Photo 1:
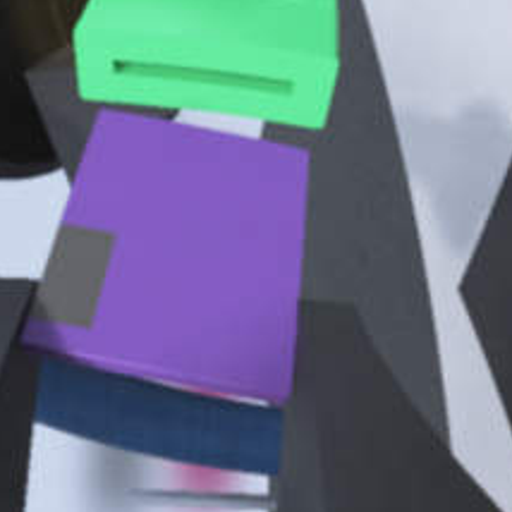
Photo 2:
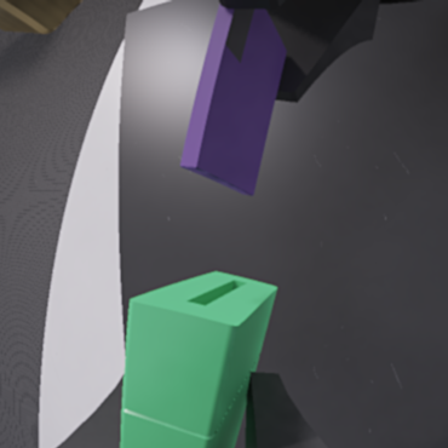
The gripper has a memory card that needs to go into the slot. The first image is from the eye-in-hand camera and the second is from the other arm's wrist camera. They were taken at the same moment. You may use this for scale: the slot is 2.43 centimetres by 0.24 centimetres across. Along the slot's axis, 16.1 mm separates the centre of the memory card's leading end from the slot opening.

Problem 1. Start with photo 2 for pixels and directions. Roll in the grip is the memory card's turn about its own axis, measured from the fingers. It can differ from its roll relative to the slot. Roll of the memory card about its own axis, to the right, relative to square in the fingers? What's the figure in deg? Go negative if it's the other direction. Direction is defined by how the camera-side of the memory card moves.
-5

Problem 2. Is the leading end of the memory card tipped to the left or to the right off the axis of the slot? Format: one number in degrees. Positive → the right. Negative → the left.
0

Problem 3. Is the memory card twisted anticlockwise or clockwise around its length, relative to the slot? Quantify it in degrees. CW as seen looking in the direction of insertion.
clockwise, 5°

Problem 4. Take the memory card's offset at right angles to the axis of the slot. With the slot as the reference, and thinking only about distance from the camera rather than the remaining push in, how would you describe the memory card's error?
Further from the camera than the target
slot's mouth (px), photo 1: [202, 75]
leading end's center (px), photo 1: [203, 133]
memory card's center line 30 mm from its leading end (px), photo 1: [158, 355]
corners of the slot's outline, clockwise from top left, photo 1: [112, 60], [295, 82], [292, 95], [113, 73]
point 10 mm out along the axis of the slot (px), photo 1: [192, 121]
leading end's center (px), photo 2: [224, 183]
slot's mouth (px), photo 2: [223, 289]
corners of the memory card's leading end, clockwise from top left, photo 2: [179, 167], [195, 168], [253, 196], [242, 194]
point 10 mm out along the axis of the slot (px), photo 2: [236, 225]
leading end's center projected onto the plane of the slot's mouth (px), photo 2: [204, 282]
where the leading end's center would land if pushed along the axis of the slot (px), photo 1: [220, 56]

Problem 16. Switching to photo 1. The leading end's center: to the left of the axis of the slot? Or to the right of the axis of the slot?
right

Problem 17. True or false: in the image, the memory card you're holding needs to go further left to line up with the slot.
True

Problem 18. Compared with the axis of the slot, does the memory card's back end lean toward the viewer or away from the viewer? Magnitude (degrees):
0°
